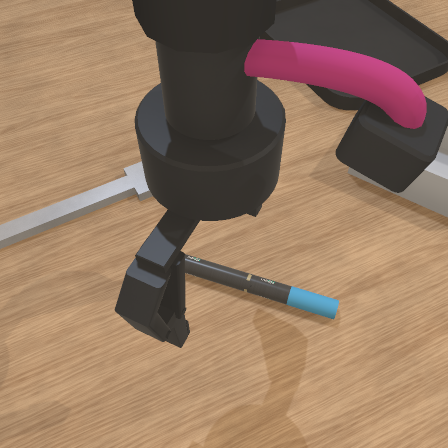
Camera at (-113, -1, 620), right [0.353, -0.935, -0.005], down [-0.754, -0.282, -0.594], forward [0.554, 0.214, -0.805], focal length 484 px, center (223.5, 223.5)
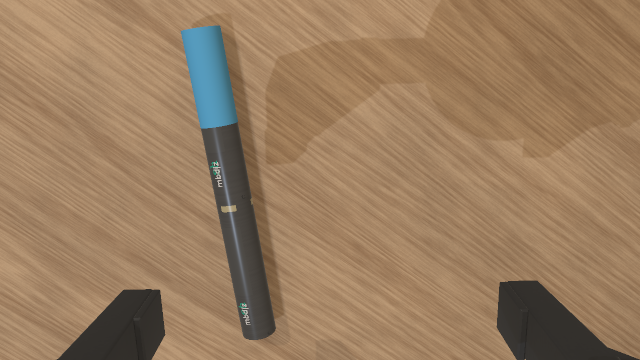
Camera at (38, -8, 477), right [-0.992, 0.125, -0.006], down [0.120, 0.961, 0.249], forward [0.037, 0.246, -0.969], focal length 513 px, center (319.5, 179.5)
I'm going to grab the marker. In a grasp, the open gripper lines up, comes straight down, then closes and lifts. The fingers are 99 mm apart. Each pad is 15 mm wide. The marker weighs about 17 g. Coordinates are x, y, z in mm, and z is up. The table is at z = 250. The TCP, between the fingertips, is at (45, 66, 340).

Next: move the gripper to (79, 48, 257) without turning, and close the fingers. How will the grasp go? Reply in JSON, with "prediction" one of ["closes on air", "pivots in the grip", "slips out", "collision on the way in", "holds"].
{"prediction": "holds"}
